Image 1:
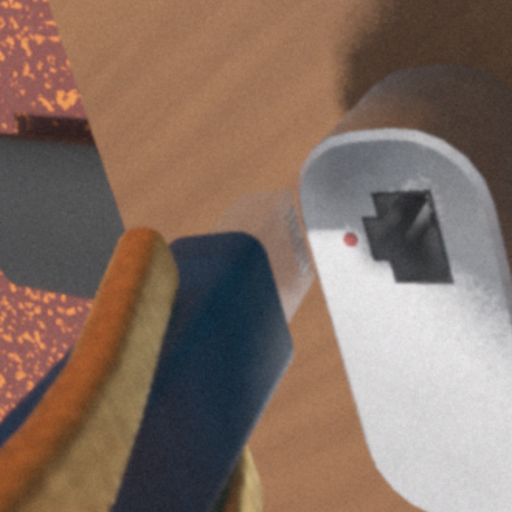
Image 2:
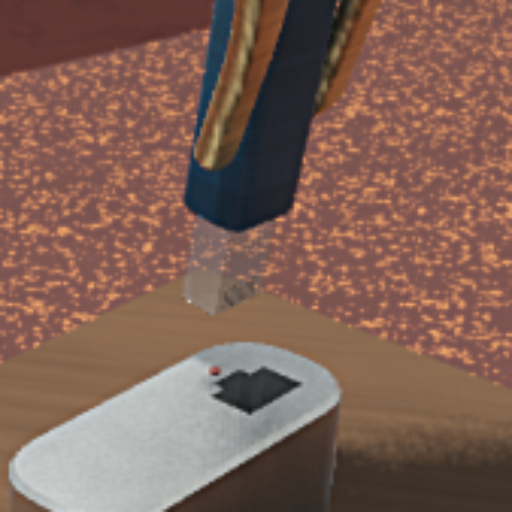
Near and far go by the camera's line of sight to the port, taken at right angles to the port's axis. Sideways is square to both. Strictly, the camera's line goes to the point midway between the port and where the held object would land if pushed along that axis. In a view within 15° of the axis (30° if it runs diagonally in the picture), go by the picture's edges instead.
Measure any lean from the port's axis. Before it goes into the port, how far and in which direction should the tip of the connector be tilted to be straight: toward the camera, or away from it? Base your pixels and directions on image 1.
7° toward the camera
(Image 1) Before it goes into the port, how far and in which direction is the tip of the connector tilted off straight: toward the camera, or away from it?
7° away from the camera
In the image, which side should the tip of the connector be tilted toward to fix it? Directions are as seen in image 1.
Right
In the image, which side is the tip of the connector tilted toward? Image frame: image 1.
Left
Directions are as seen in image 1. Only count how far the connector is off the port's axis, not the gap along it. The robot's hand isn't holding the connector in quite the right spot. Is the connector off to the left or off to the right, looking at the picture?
It's off to the left.
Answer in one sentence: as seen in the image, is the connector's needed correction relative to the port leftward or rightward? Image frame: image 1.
Its needed correction is rightward.
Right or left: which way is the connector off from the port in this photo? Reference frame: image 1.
It's off to the left.
